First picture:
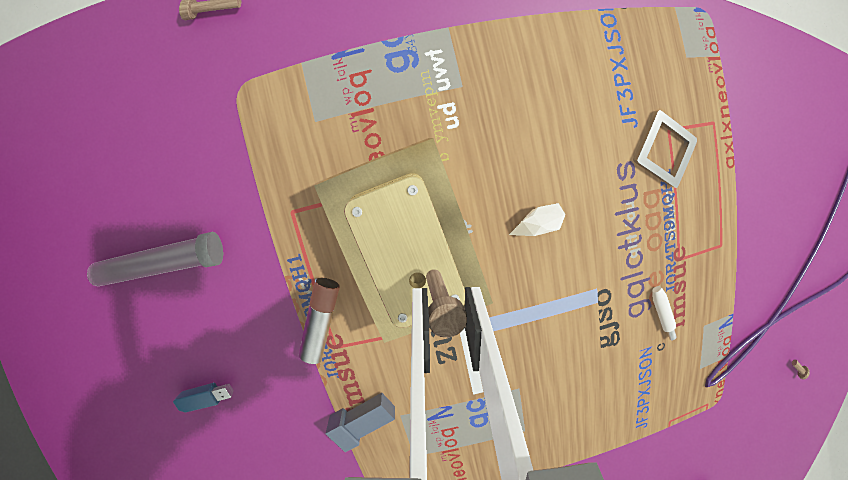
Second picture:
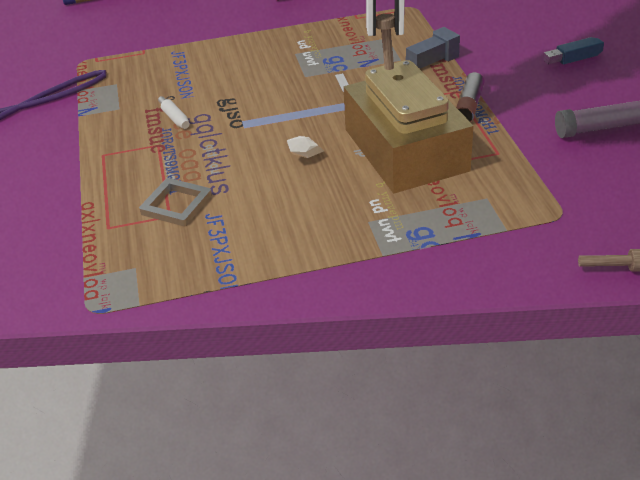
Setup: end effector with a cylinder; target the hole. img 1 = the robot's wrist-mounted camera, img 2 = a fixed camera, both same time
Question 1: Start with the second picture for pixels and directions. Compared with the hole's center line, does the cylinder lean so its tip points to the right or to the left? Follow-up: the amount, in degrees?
Right, 4.5 degrees

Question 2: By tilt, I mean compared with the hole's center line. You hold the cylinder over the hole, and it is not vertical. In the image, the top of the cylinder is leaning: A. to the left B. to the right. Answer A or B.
A

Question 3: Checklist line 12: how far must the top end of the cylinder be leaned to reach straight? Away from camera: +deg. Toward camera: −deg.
-5.6°

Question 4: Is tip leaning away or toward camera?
toward

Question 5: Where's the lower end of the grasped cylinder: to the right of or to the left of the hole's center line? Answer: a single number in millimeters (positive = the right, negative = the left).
-5.7

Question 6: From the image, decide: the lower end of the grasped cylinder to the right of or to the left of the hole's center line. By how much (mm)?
Left, 5.7 mm

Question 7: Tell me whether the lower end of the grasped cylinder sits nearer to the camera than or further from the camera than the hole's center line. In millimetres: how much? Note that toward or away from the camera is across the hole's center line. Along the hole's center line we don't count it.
Nearer, 6.0 mm
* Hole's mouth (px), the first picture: (417, 280)
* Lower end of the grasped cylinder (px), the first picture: (433, 276)
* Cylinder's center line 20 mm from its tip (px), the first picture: (441, 300)
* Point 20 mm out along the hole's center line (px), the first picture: (419, 298)
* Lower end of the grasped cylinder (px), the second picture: (389, 67)
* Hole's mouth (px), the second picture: (398, 77)
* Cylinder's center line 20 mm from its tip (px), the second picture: (386, 39)
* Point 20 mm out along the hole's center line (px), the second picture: (398, 50)
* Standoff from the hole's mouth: 11.0 mm
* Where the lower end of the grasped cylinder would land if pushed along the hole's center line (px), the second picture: (389, 82)
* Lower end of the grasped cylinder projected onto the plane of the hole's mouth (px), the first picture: (431, 268)

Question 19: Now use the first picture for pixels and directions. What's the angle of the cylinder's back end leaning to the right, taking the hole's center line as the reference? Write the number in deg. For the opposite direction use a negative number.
3.2

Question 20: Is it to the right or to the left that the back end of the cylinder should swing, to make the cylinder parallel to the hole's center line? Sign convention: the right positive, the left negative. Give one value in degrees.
-3.2

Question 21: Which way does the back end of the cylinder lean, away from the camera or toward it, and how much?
Away from the camera, 6.4 degrees.

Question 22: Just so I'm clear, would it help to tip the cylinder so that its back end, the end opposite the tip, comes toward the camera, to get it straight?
Yes
